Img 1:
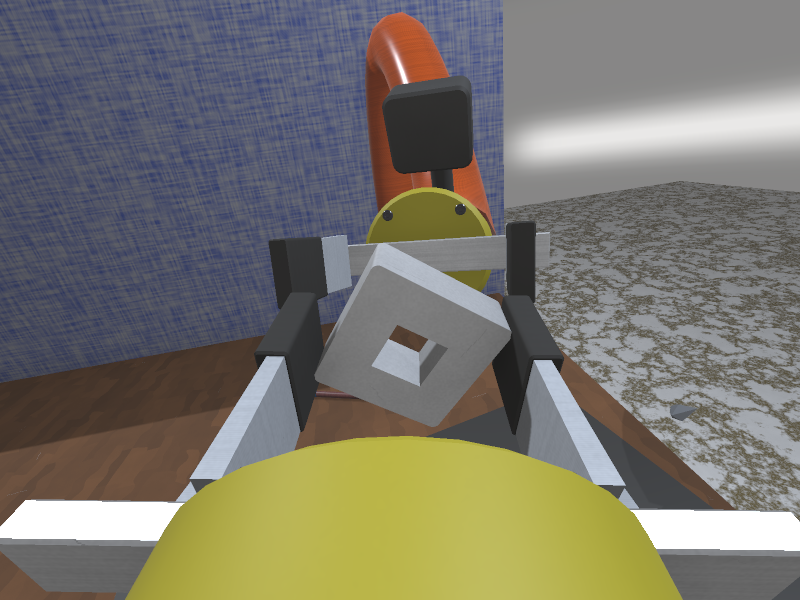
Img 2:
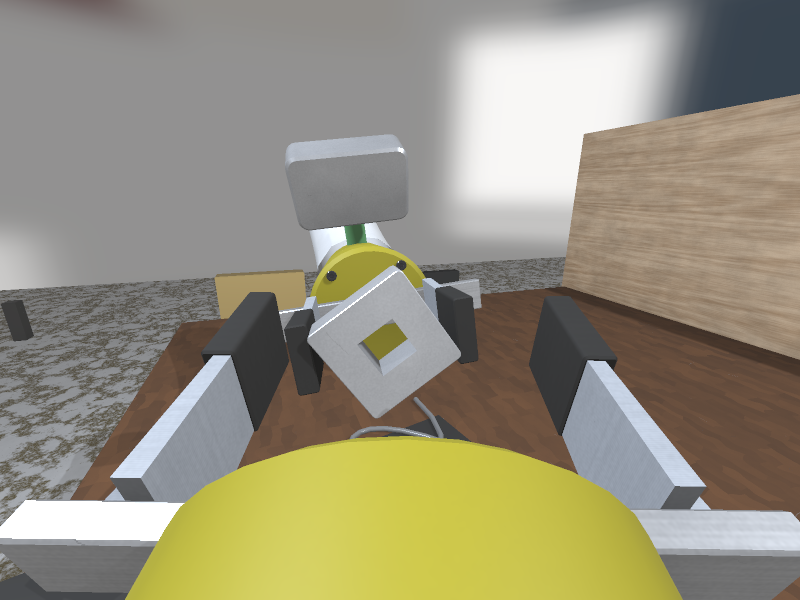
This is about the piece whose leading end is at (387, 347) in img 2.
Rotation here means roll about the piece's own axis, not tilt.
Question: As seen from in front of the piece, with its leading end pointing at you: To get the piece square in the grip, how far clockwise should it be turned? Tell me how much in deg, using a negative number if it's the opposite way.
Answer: +28
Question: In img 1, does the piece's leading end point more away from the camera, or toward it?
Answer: away
